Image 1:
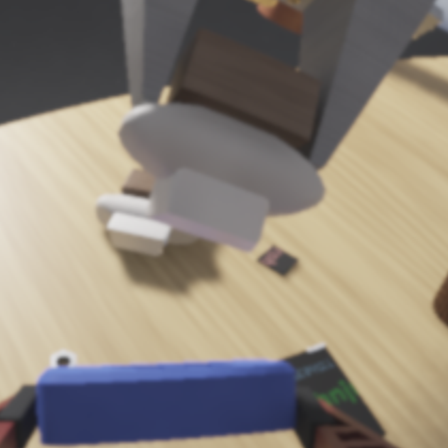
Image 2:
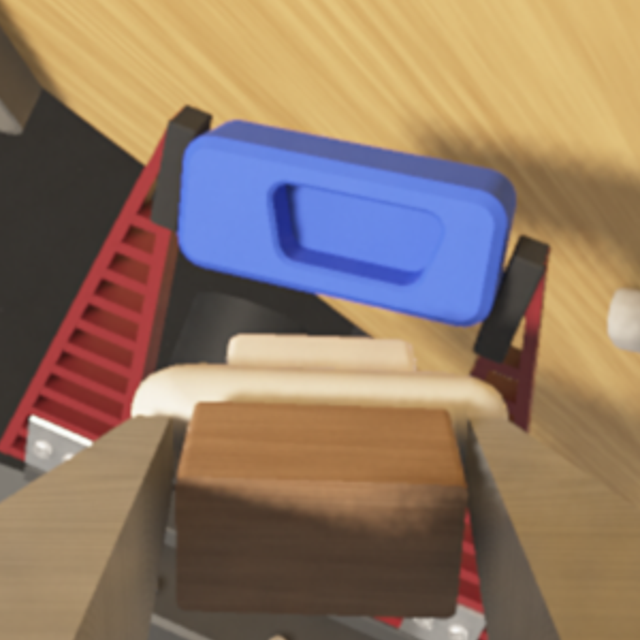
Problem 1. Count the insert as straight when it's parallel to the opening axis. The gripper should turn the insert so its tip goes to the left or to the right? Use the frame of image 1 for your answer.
So the tip goes to the right.
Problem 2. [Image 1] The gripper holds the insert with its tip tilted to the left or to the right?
The tip is tilted to the left.
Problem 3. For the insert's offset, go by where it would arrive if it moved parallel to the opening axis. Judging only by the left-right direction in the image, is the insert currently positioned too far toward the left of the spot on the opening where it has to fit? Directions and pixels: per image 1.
No
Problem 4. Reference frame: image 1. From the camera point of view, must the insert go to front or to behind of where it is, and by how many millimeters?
To behind, 9 mm
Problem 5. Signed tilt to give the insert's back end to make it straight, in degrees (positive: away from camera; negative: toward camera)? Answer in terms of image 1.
-5°
